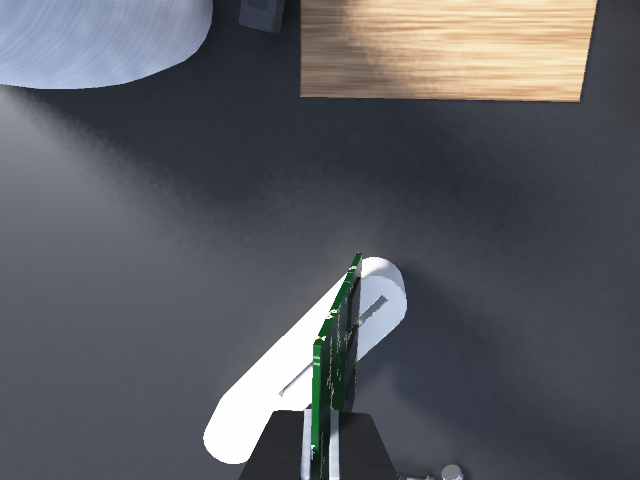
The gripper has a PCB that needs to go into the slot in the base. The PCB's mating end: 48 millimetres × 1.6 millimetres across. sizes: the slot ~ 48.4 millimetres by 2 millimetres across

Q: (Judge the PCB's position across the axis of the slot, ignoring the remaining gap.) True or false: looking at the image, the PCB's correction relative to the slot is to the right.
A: False
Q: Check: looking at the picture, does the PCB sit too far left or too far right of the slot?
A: Too far right
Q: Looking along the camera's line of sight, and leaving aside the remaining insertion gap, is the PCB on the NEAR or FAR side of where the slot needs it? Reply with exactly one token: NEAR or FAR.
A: NEAR
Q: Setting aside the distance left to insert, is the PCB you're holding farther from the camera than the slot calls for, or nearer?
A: Nearer
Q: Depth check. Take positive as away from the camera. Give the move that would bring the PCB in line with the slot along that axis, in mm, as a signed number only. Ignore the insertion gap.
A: +9
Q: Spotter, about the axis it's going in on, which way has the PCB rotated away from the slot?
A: Counterclockwise
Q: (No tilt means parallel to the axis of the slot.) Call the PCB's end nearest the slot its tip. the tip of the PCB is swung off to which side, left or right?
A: right
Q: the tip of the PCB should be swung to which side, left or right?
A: left
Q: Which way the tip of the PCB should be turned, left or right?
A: It should be turned to the left.
